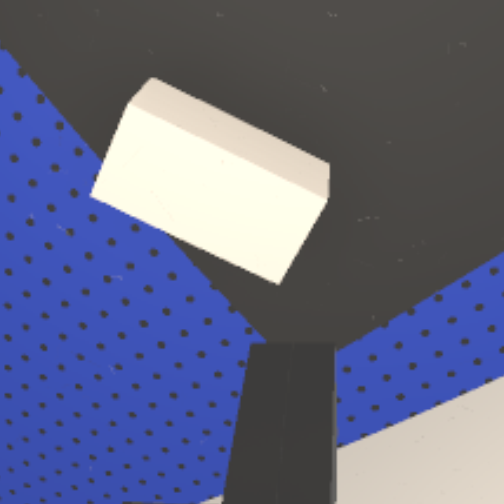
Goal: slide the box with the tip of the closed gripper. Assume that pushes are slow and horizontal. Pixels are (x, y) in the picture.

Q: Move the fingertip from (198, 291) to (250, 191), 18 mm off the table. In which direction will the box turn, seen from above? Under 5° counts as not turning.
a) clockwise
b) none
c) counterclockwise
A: c
